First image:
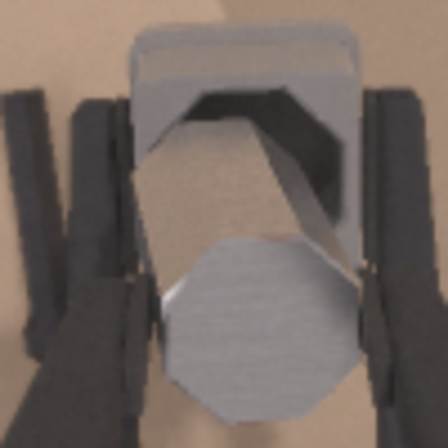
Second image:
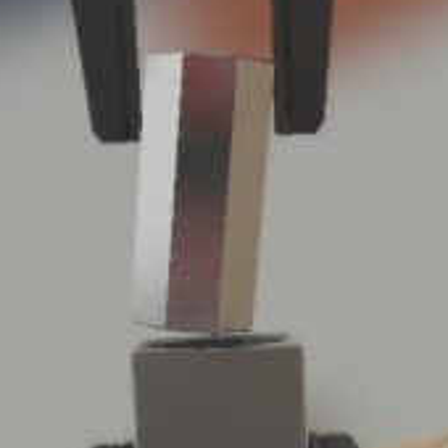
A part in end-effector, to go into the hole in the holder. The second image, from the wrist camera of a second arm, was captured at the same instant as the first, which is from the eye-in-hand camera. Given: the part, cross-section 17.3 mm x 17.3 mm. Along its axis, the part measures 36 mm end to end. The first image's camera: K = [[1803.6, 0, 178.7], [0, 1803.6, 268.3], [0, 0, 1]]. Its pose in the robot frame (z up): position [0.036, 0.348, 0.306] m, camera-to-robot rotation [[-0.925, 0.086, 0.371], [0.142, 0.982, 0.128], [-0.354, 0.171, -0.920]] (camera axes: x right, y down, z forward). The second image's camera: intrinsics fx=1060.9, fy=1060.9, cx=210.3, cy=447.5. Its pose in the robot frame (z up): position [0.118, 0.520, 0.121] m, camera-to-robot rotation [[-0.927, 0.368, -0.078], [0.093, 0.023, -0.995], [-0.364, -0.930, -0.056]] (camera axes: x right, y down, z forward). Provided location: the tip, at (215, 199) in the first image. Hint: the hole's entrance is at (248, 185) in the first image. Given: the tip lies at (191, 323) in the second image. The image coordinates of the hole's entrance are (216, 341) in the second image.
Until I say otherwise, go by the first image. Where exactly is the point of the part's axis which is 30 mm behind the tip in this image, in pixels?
(254, 305)

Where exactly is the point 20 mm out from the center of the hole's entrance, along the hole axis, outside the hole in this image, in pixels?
(250, 237)

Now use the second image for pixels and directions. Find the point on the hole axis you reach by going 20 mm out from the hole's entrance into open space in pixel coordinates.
(210, 200)

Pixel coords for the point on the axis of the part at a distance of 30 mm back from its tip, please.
(207, 107)

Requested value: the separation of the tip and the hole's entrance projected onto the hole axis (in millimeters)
3 mm

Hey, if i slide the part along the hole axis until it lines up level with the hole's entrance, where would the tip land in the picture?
(192, 342)

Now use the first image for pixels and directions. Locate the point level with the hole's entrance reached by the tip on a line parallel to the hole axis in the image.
(215, 192)

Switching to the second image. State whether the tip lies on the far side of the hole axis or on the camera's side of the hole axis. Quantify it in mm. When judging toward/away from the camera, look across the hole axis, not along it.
Camera's side, 1 mm

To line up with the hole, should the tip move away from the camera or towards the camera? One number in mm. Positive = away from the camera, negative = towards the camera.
1

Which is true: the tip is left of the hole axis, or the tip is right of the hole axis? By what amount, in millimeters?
Left, 3 mm

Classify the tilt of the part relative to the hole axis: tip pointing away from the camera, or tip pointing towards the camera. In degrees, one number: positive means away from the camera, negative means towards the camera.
4

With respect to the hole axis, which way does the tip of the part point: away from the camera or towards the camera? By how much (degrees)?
Away, 4 degrees

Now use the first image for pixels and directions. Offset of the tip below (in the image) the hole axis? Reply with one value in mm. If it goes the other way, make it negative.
1
